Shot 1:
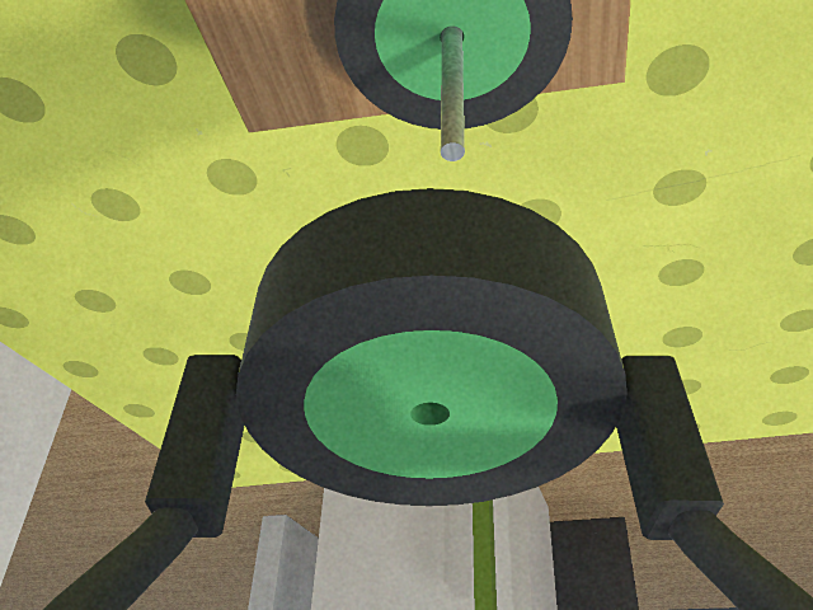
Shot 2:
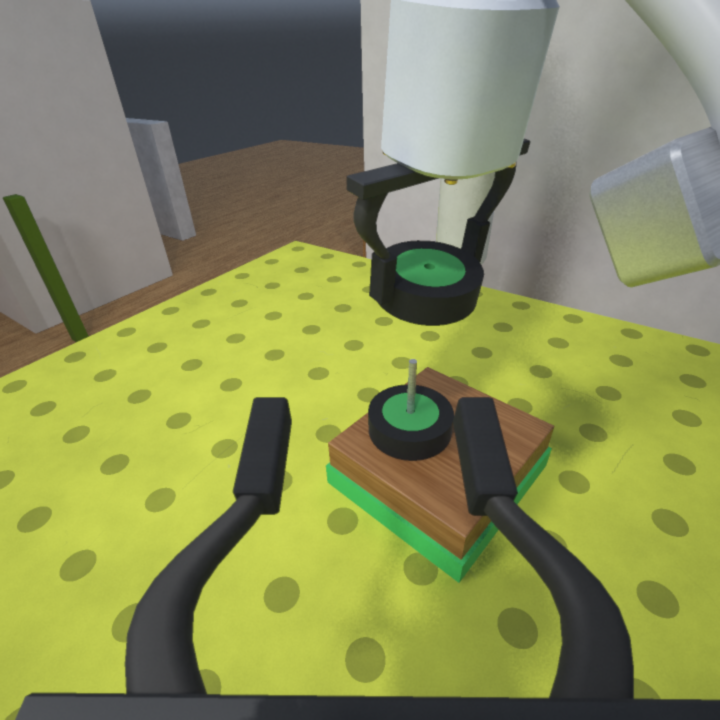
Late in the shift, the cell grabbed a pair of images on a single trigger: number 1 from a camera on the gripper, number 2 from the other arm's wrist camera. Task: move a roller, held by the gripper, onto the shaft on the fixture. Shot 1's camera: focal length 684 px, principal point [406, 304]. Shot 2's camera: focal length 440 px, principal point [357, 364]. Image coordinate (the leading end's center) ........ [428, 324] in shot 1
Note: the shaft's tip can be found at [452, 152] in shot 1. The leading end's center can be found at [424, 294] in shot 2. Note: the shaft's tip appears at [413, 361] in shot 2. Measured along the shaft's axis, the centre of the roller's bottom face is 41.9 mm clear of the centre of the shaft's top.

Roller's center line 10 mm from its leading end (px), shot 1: [429, 374]
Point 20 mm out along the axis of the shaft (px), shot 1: [452, 229]
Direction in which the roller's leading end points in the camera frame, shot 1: [0.01, -0.72, 0.69]
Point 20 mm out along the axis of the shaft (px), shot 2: [414, 331]
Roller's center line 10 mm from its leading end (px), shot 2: [427, 278]
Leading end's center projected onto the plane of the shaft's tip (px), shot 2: [420, 360]
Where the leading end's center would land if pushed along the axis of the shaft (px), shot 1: [432, 143]
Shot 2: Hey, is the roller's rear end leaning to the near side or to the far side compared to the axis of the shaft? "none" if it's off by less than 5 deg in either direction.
Near side
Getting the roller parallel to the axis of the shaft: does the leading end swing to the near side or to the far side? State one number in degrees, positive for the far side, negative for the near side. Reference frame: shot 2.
-7
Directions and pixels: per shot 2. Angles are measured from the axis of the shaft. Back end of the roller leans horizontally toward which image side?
Right
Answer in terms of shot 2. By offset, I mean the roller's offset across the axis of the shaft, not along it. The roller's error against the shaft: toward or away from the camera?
Away
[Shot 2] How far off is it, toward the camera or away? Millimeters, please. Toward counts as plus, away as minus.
-1.3 mm
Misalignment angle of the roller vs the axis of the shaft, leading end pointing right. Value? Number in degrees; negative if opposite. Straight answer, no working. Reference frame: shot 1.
-2
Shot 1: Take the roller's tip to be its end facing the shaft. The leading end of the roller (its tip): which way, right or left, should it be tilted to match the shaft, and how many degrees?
Right, 2°
